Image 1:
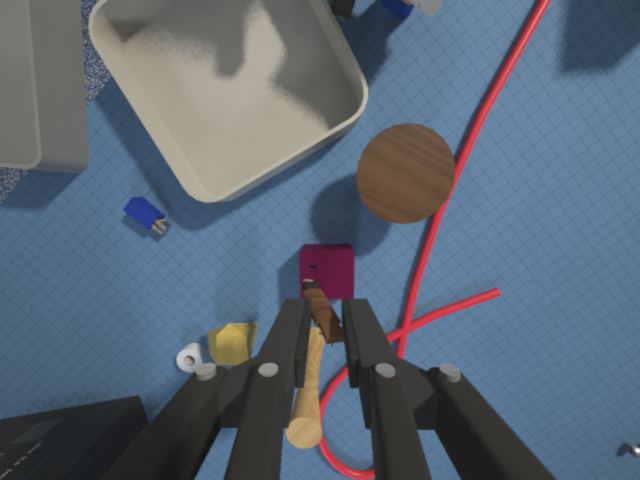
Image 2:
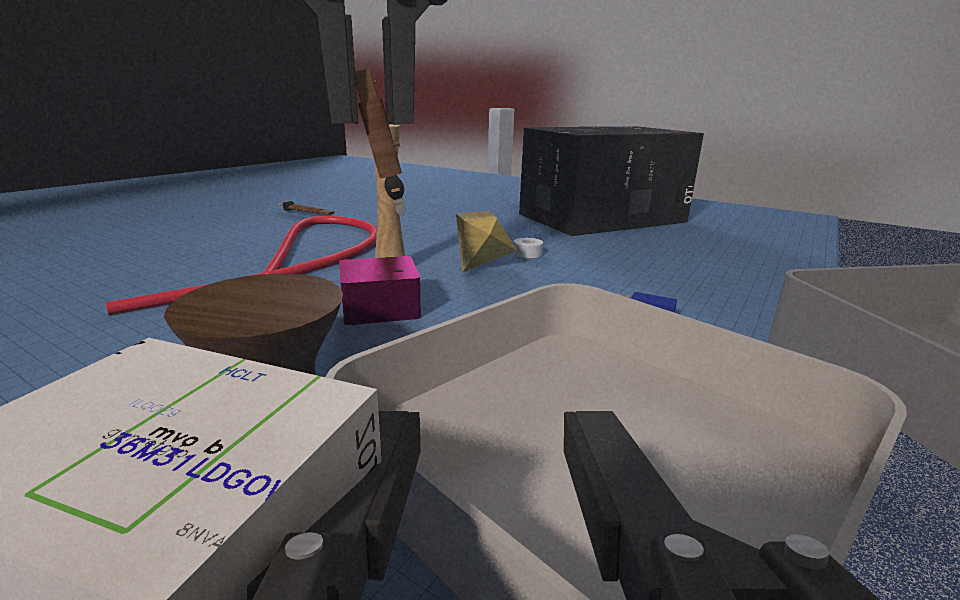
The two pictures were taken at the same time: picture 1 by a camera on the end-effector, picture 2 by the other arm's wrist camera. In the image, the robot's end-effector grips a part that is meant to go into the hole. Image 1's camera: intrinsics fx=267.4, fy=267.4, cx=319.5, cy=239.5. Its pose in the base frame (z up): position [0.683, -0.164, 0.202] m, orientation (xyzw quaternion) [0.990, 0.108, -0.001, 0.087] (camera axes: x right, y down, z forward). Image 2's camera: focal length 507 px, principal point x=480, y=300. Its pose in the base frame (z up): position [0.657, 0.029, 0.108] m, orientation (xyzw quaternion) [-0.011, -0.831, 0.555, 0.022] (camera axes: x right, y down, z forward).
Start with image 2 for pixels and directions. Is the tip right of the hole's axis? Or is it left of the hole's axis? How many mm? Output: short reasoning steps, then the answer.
Tip at x=402, y=215, hole at x=398, y=271
Gap along the axis ≈ 28.6 mm
Pushed straight in, it lands at x=404, y=270
Its miss has a component of 5.7 px right
Scale that way ≈ 2.0 px/mm
Offset = 5.7 / 2.0 = 2.8 mm
Answer: right, 2.8 mm
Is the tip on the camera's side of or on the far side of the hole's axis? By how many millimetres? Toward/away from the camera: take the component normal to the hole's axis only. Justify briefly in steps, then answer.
Image 2: tip at x=402, y=215, hole at x=398, y=271
Image 1: tip at x=305, y=280, hole at x=313, y=267
Let g be the gap along the axis, d the offset away from image 2's camera, and s the offset to the right in image 2
s ≈ 2.9 mm
In image 2 it looks 27.0 mm out along the axis: 0.94 g + 0.33 d = 27.0
In image 1 it looks 8.1 mm out along the axis: 0.27 g + 0.96 d + 0.06 s = 8.1
Solving: g = 28.7 mm, d = 0.2 mm
Answer: far side, 0.2 mm
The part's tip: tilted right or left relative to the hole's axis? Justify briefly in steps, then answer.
Tip at x=402, y=215
50 mm back along its center line: x=371, y=107
If it were straight, that would be at x=398, y=104
The difference has a component of 26.8 px left
At about 2.28 px/mm, that's 26.8 / 2.28 = 11.8 mm
Its back end leans asin(11.8 / 50) = 14° that way, so its tip points right
Answer: right
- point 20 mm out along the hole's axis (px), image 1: x=311, y=275
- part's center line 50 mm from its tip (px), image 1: x=326, y=319
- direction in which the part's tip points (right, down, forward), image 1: [-0.22, -0.18, 0.96]
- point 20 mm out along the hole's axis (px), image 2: x=397, y=232
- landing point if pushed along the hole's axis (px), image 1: x=308, y=266
